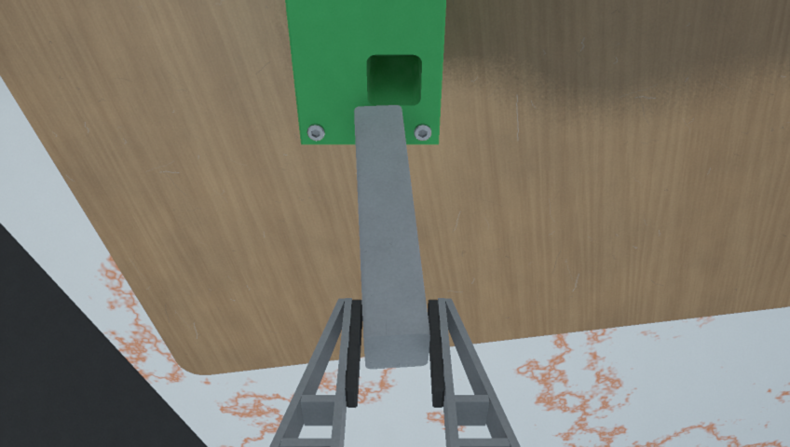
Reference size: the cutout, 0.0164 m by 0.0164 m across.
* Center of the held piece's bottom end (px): x=378, y=124
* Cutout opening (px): x=394, y=81
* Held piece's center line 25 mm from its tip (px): x=382, y=181
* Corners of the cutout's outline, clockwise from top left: x=366, y=54, x=422, y=54, x=420, y=105, x=367, y=105
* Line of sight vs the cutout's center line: 24.2 degrees
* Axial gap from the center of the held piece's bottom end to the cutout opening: 3.8 mm
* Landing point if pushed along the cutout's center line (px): x=378, y=118
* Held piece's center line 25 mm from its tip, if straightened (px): x=376, y=168

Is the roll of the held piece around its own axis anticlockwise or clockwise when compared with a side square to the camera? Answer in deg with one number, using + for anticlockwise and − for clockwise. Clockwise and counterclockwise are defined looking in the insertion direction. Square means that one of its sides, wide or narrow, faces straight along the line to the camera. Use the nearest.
-2.9

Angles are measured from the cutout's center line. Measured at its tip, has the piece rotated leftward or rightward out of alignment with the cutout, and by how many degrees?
Leftward, 4.4°

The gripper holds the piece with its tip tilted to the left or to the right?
The tip is tilted to the left.

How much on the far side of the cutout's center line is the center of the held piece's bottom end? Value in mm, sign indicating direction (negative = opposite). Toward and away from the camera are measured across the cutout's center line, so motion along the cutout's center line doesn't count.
12.8

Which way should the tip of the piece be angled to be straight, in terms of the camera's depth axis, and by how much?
Away from the camera, 10.8°

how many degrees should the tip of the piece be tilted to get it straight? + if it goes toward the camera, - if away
-10.8°
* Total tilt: 11.6 degrees
